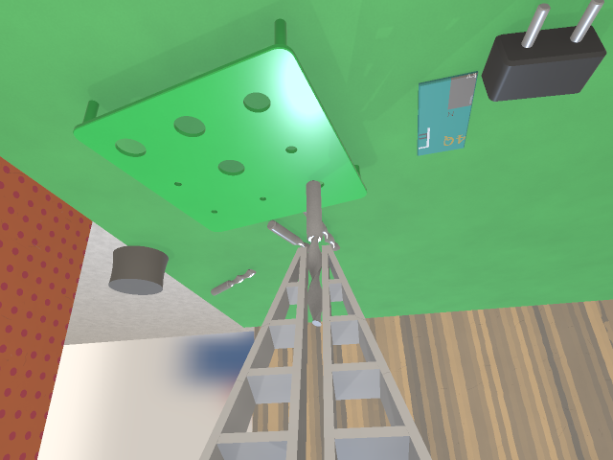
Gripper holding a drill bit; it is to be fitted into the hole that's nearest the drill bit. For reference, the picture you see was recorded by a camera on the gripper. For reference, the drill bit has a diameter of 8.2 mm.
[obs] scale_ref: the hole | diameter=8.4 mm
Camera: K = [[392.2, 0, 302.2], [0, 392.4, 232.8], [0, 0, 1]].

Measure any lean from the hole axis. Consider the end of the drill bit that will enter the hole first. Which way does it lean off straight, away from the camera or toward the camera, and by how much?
Away from the camera, 6°

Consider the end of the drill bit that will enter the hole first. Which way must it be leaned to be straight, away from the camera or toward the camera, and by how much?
Toward the camera, 6°

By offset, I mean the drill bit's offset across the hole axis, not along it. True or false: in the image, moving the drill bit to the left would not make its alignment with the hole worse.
False

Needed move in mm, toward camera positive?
-6.0 mm

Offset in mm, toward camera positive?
6.0 mm
